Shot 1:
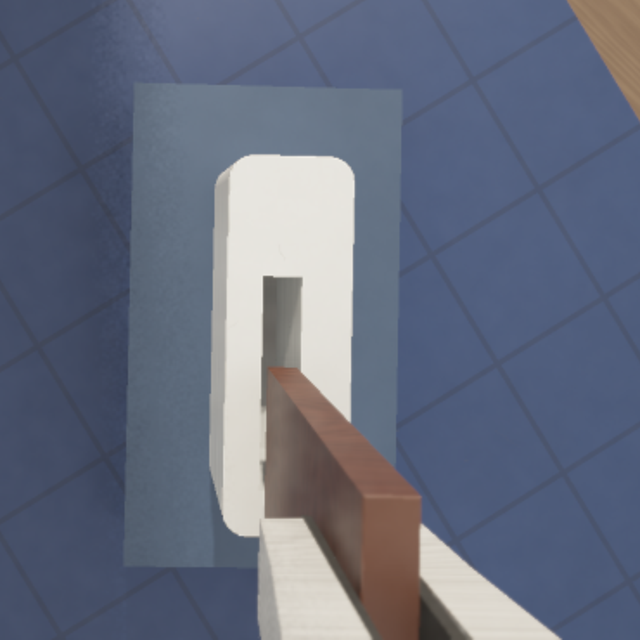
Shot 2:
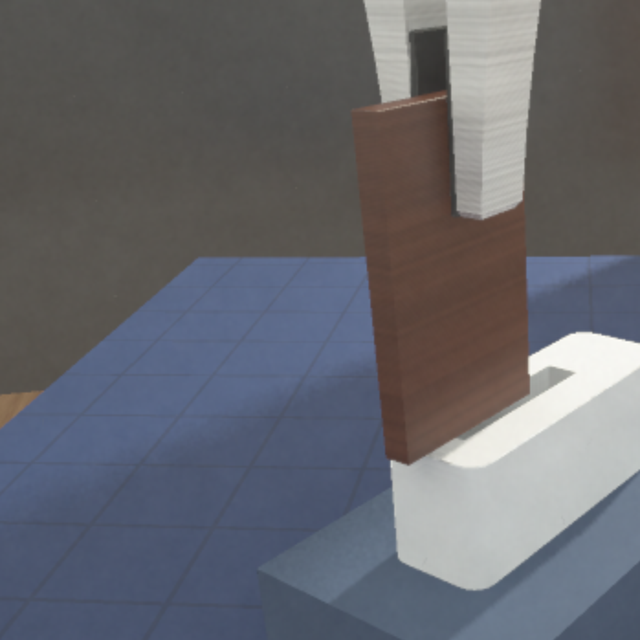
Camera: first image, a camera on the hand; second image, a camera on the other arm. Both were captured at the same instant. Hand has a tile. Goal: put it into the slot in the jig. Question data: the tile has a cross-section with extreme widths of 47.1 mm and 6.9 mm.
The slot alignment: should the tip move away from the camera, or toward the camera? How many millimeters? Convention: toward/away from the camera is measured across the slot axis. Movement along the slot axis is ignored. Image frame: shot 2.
Away, 15.5 mm

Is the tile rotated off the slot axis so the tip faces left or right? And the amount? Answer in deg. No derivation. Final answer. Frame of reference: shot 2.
Right, 1 deg

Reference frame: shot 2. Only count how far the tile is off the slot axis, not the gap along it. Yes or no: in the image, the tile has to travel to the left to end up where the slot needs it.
No

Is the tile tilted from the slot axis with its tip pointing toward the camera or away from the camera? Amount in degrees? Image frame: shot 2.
Toward, 1 deg

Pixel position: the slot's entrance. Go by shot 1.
x=280, y=383

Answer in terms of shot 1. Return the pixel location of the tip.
x=280, y=470

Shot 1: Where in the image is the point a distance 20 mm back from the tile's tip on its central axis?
x=296, y=505

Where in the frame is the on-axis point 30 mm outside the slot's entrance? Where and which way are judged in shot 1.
x=312, y=419

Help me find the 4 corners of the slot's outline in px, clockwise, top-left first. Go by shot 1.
x=263, y=275, x=302, y=276, x=298, y=491, x=258, y=490

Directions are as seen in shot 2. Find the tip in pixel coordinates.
x=462, y=424

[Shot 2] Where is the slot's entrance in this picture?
x=509, y=400

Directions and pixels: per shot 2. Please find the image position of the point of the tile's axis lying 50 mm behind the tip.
x=449, y=217

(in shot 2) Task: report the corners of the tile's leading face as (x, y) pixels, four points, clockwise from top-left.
x=386, y=459, x=508, y=389, x=530, y=394, x=408, y=466

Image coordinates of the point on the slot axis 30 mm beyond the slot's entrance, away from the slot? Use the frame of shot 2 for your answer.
x=508, y=286

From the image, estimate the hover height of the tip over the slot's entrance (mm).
0.9 mm

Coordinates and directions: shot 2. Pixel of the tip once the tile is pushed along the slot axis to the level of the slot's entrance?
x=462, y=428

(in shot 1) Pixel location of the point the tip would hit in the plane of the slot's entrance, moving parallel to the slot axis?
x=279, y=468

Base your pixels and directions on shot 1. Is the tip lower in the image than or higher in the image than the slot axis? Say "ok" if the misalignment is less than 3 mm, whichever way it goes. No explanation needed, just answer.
Lower

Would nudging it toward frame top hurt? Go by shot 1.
No
